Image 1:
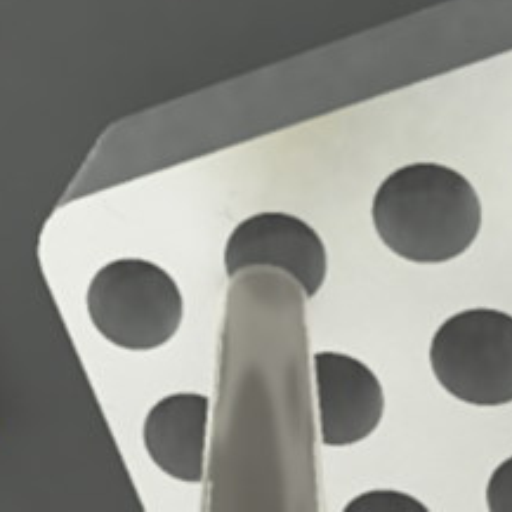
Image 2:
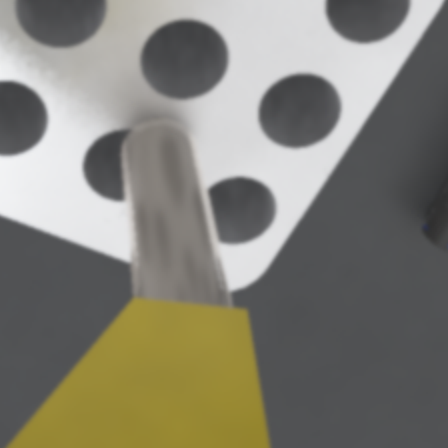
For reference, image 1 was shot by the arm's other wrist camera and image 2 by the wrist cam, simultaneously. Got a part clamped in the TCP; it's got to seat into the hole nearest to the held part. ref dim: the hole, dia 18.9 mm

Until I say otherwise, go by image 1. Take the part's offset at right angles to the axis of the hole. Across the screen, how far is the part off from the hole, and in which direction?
1.7 mm to the left
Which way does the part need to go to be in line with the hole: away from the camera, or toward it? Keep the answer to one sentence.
It needs to go toward the camera.
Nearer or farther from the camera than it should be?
farther
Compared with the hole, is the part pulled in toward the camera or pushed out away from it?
Pushed out
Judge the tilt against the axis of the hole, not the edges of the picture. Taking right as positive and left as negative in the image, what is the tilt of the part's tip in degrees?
-2°
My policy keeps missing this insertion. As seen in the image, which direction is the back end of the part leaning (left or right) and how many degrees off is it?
Right, 2 degrees
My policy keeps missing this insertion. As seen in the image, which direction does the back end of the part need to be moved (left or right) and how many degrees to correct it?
Left, 2 degrees
